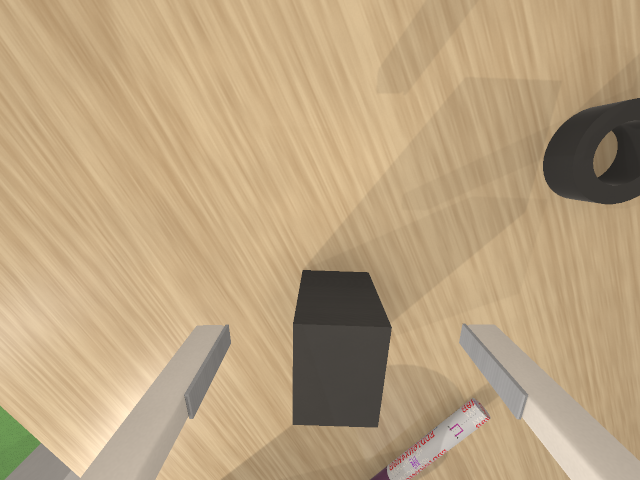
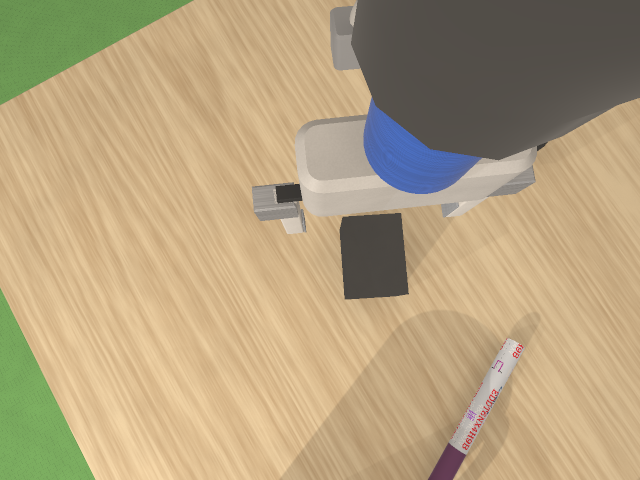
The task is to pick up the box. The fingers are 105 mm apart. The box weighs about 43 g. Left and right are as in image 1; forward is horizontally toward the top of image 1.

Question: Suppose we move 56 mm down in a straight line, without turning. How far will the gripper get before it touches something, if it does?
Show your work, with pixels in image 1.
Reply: Path of the gripper's tip: (344, 333) to (337, 279)
Height above the table: 61 mm to 6 mm
Nothing is in the way.
Answer: All the way
